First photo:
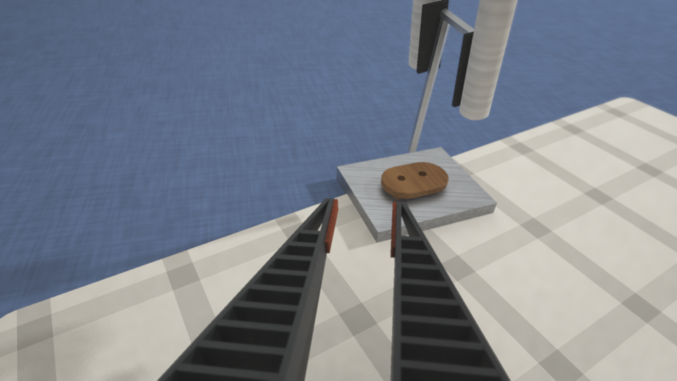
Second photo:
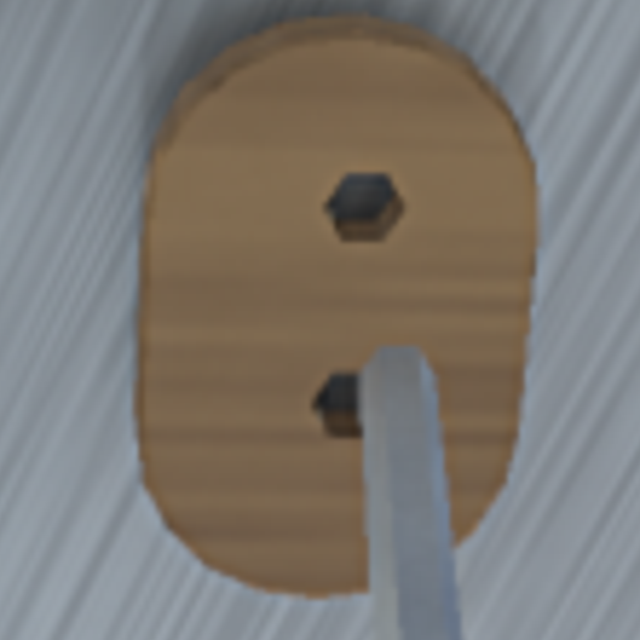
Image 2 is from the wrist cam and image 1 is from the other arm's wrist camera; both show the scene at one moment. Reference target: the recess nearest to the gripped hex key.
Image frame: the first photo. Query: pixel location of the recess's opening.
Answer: [401, 178]
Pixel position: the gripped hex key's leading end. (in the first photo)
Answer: [411, 150]
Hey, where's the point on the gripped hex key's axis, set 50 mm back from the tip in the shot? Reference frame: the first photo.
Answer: [436, 55]
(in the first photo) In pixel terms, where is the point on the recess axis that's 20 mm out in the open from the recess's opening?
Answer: [407, 145]
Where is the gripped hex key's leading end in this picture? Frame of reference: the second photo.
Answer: [397, 374]
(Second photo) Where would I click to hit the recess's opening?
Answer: [364, 208]
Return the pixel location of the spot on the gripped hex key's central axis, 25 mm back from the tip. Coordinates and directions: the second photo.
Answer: [414, 593]
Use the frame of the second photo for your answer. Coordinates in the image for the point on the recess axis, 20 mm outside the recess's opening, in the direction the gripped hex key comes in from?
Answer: [409, 347]
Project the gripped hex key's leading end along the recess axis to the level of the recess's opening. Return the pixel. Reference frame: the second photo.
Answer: [361, 258]
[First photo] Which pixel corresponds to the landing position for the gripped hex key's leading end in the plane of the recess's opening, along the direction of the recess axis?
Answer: [406, 176]
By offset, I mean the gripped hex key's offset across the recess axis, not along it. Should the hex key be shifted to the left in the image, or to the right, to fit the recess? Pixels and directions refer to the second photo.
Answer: It should be shifted to the right.
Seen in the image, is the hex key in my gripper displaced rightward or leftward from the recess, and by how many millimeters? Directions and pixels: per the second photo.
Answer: Leftward, 1.1 mm
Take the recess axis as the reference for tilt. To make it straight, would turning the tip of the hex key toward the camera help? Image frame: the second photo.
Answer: Yes
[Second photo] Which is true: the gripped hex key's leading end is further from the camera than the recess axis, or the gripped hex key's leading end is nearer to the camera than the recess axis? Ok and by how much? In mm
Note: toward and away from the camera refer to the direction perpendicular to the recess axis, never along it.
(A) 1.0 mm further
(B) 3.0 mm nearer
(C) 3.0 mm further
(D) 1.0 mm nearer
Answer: C
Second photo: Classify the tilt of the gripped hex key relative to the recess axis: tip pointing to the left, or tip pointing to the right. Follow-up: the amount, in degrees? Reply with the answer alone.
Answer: right, 5°
